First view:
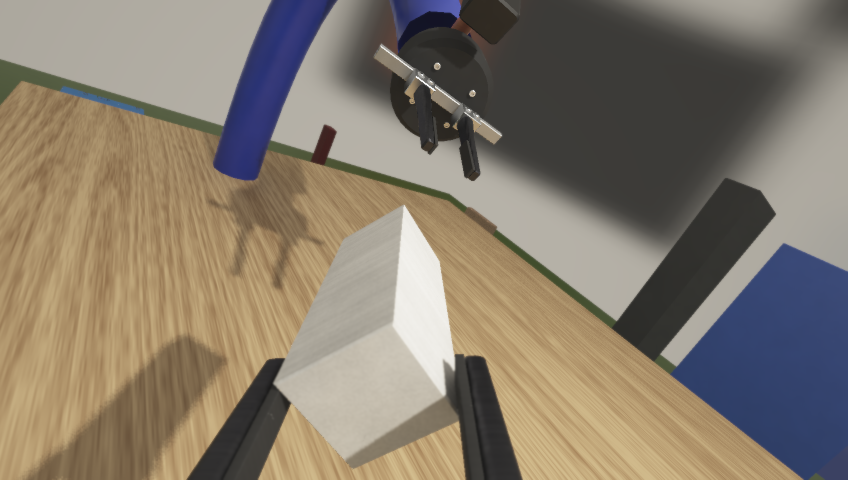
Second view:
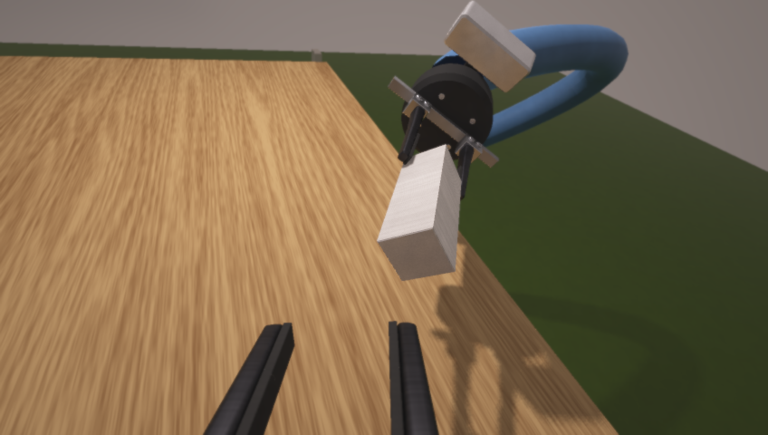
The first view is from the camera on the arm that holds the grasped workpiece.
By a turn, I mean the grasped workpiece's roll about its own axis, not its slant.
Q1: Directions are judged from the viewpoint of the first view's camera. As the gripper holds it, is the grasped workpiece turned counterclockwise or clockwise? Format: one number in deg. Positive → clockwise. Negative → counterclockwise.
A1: -29.3

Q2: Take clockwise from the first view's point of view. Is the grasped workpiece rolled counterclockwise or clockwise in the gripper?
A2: counterclockwise

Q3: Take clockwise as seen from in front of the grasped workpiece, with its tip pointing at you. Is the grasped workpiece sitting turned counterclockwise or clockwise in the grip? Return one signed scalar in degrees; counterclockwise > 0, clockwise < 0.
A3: -29.3

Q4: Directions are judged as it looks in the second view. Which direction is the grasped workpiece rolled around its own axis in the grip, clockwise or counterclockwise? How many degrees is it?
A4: clockwise, 29.3°
